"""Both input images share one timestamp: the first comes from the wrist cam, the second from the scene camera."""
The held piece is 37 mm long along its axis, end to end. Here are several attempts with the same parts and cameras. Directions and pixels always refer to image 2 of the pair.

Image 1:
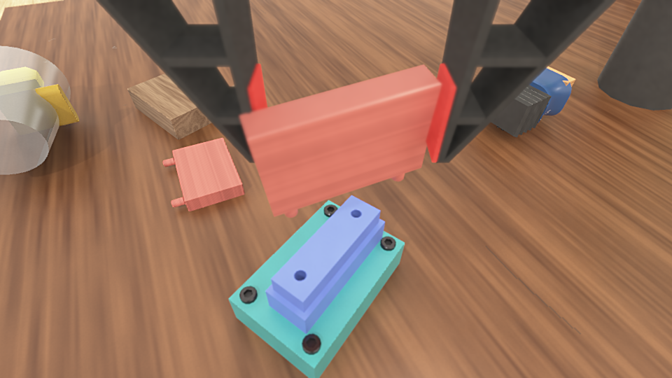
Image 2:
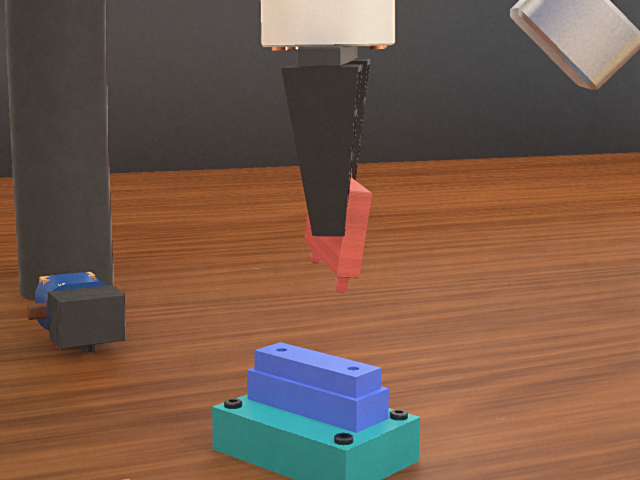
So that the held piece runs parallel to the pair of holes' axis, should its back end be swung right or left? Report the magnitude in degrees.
8° left

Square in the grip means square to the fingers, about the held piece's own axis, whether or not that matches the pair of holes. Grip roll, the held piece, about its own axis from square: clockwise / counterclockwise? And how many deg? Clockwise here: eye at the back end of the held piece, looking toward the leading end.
21° counterclockwise

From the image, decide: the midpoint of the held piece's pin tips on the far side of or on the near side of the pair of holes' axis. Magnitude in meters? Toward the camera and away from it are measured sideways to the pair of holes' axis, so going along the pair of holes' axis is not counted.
0.004 m to the far side

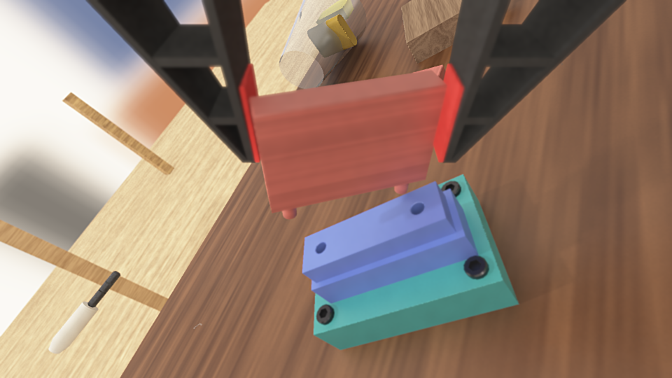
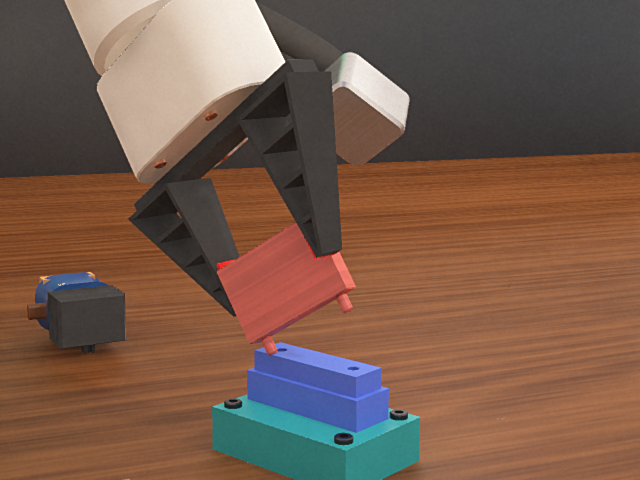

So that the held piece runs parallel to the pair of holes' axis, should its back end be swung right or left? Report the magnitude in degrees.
25° right

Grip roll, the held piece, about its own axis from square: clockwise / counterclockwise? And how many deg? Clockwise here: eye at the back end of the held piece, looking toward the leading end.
17° counterclockwise

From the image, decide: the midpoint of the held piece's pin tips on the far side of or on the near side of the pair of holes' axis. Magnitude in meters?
0.003 m to the near side
